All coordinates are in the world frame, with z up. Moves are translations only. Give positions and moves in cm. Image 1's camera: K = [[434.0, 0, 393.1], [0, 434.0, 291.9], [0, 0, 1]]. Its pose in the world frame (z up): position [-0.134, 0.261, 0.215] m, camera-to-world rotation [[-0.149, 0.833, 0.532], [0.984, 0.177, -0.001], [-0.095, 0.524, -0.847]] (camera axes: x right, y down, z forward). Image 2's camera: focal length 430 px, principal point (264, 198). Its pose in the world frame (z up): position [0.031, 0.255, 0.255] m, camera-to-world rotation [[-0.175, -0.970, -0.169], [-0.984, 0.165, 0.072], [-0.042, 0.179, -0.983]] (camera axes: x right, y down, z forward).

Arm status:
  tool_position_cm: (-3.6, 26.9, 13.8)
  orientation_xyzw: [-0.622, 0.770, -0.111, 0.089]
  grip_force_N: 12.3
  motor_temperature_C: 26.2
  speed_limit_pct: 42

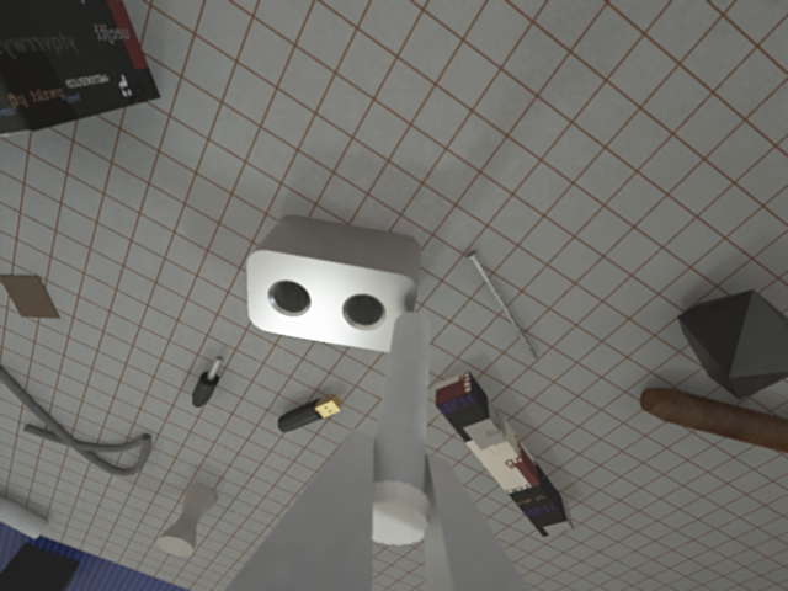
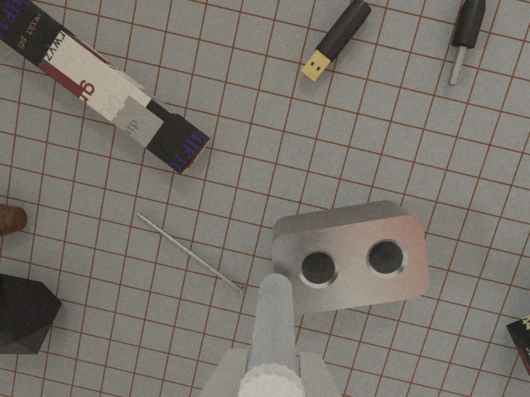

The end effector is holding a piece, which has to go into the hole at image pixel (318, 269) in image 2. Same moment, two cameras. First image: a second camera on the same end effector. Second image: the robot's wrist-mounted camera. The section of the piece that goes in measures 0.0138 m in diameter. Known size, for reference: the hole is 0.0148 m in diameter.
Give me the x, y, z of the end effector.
(-3.6, 26.9, 13.8)
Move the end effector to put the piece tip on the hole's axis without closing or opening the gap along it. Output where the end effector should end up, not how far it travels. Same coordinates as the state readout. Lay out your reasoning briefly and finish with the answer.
Now at (-3.6, 26.9, 13.8)
Move by (0.3, -1.9, 0.0)
x: -3.6 + 0.3 = -3.3
y: 26.9 - 1.9 = 25.0
z: 13.8 + 0.0 = 13.8
Answer: (-3.3, 25.0, 13.8)
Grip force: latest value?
12.3 N
